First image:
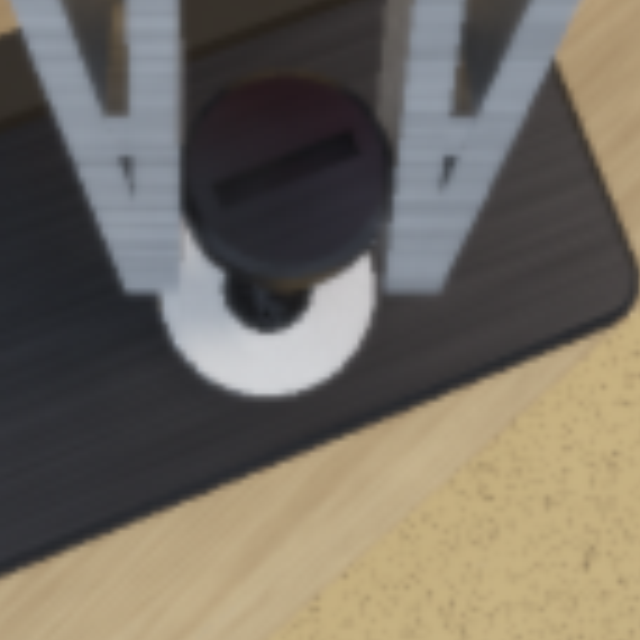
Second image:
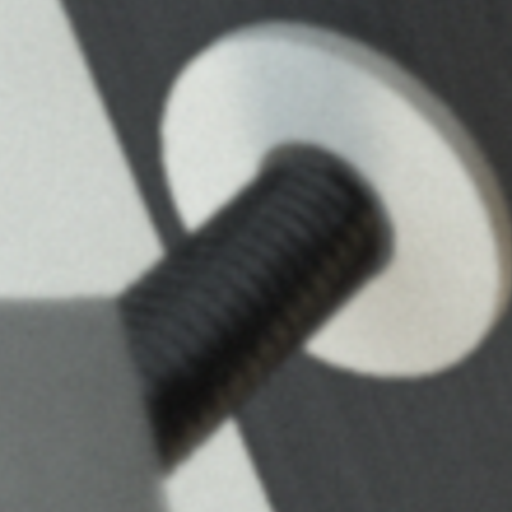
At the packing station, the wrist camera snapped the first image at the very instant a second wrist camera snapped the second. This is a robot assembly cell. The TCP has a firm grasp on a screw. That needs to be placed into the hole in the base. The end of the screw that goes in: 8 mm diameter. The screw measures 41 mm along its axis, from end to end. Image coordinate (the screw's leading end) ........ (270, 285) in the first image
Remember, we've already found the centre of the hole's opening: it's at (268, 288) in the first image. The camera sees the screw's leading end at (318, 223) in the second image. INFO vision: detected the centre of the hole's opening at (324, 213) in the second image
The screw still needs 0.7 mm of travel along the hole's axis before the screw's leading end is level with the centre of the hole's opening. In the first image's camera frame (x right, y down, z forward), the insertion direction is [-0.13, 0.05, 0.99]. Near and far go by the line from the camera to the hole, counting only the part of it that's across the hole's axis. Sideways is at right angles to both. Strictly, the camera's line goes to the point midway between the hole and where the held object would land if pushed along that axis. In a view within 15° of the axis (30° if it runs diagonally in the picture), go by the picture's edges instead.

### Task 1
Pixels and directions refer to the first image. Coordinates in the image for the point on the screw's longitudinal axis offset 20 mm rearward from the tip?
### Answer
(276, 237)
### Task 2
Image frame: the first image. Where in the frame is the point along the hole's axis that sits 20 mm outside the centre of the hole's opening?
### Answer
(307, 264)
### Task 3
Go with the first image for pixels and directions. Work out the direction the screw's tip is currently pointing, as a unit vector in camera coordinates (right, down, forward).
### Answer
[0.01, 0.14, 0.99]
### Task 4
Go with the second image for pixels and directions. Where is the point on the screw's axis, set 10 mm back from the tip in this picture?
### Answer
(214, 320)
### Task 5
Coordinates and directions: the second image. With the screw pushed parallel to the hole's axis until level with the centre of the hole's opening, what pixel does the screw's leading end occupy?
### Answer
(326, 215)
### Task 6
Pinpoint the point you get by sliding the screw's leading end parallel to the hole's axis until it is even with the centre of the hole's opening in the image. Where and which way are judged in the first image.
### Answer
(268, 286)
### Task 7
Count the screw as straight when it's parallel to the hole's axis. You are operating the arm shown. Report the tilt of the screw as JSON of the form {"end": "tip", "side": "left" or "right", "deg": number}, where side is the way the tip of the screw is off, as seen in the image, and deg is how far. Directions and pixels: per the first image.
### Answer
{"end": "tip", "side": "right", "deg": 7.9}
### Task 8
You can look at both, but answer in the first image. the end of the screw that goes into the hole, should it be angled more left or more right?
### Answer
left
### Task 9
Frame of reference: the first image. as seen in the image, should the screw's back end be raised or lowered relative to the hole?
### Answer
it should be lowered.
